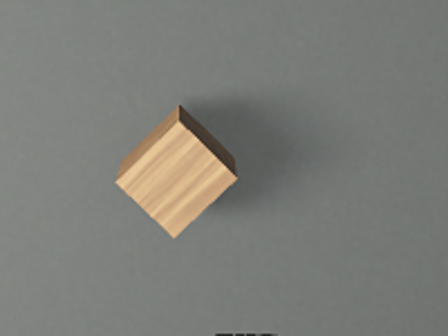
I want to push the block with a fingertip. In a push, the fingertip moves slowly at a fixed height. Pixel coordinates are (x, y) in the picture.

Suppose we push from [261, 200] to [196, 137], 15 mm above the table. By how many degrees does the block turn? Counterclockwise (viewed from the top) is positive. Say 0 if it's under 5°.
59
